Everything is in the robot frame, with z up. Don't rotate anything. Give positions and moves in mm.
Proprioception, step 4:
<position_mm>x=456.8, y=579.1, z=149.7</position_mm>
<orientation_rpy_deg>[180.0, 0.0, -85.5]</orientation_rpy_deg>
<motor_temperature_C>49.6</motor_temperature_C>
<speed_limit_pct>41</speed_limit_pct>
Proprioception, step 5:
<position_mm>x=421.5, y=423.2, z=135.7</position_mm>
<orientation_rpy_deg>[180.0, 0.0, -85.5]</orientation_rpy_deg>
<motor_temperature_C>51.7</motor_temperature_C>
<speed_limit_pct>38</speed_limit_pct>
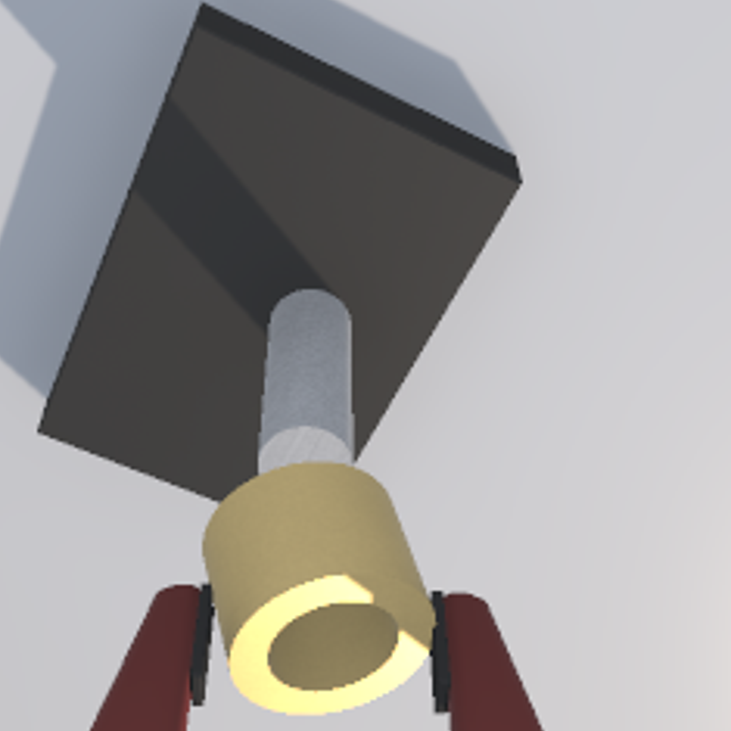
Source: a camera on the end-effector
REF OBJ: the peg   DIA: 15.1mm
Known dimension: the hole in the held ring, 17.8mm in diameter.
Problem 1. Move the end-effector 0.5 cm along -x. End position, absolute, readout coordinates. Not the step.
x=416.5, y=423.2, z=135.7
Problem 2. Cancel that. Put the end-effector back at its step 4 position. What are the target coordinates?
x=456.8, y=579.1, z=149.7
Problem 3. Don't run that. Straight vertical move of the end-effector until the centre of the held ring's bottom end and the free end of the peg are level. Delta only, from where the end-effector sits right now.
x=0.0, y=0.0, z=-24.5
